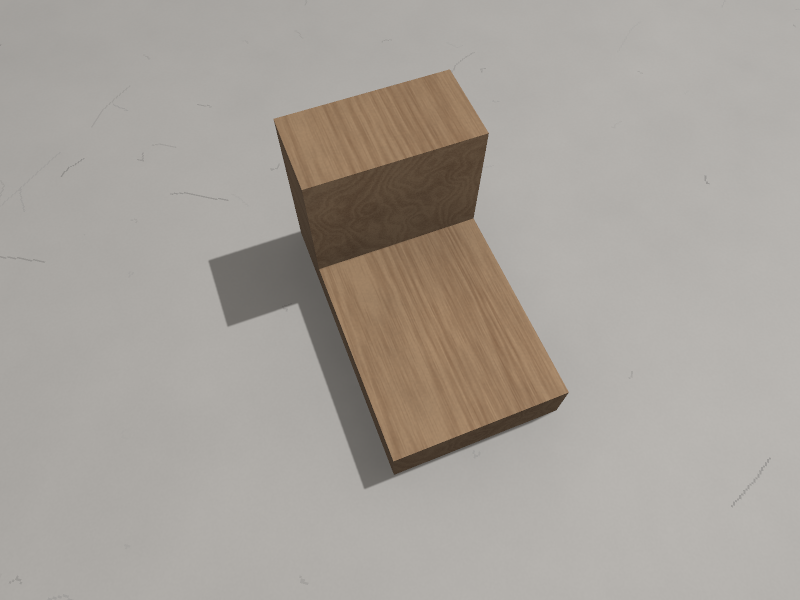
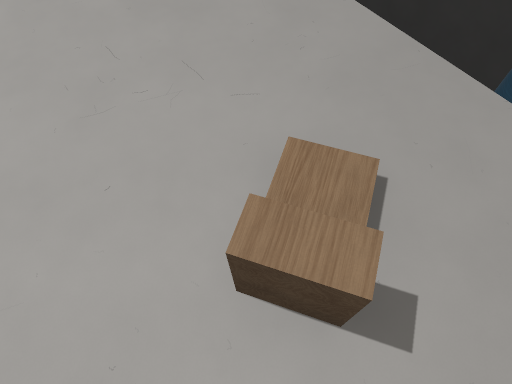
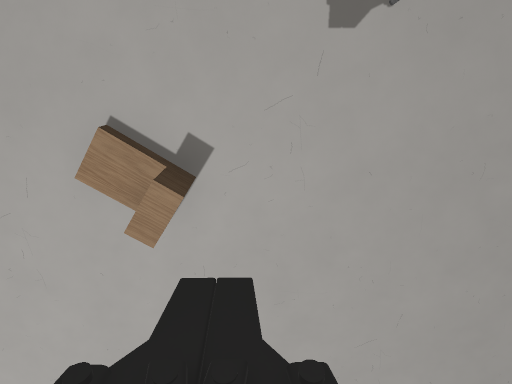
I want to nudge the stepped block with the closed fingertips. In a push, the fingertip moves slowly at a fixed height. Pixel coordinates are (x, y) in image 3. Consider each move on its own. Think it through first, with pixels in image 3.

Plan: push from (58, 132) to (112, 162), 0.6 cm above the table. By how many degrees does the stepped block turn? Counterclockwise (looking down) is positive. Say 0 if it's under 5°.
Center of mass: (146, 189)
The line of the push goes through the center of mass.
That leaves almost no lever to turn it.
Answer: 0

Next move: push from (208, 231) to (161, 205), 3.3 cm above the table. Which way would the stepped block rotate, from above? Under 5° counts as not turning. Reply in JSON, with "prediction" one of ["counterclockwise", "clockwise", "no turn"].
Center of mass: (146, 189)
The line of the push goes through the center of mass.
That leaves almost no lever to turn it.
Answer: {"prediction": "no turn"}
